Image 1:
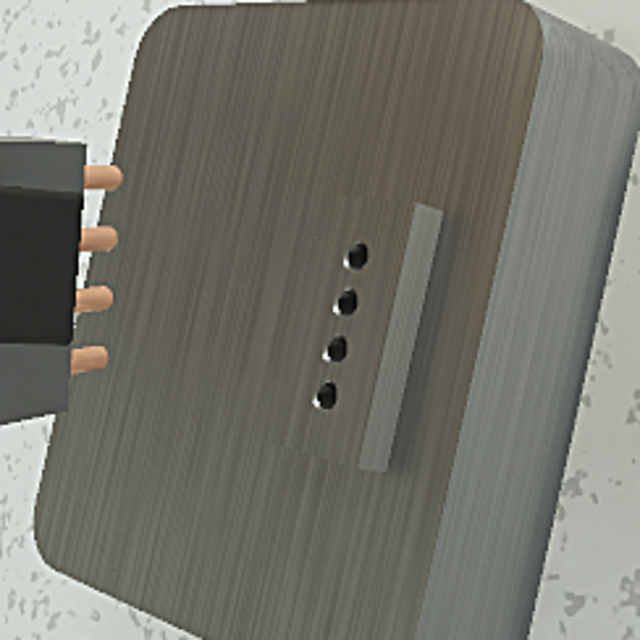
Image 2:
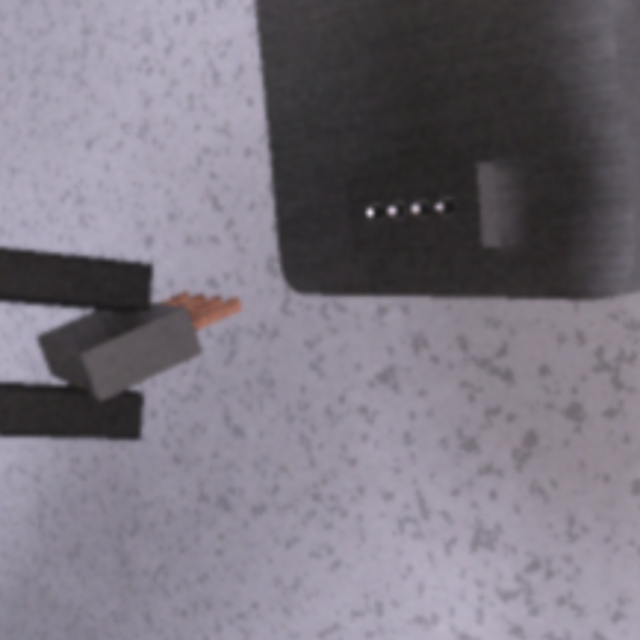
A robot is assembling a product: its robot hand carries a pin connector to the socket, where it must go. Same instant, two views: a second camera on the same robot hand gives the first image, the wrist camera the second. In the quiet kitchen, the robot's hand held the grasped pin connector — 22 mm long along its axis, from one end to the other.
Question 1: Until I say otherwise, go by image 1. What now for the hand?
Swing the pin connector's back end 11.1° up in the image and 16.8° away from the camera, pivoting on its leading end. Move the pin connector 10.3 mm away from the camera. Then push it straight in.
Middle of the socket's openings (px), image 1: [340, 326]
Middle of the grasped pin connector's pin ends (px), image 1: [105, 268]
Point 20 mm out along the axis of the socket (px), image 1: [206, 293]
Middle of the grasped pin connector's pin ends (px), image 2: [211, 300]
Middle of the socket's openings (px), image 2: [410, 210]
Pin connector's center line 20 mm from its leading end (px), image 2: [77, 360]
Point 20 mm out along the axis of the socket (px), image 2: [322, 215]
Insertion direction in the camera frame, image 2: [0.82, -0.16, 0.56]
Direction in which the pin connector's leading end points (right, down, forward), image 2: [0.86, -0.41, 0.31]
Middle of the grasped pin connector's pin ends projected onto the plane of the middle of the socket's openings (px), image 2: [413, 273]
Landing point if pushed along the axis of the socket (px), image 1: [415, 344]

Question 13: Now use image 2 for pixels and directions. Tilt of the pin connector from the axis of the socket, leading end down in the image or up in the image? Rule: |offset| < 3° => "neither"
Up

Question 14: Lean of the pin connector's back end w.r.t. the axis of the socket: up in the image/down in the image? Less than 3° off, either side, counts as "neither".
Down

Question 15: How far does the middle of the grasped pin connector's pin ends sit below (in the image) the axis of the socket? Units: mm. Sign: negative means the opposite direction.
10.3

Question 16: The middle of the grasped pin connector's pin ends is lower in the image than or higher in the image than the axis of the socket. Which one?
Lower
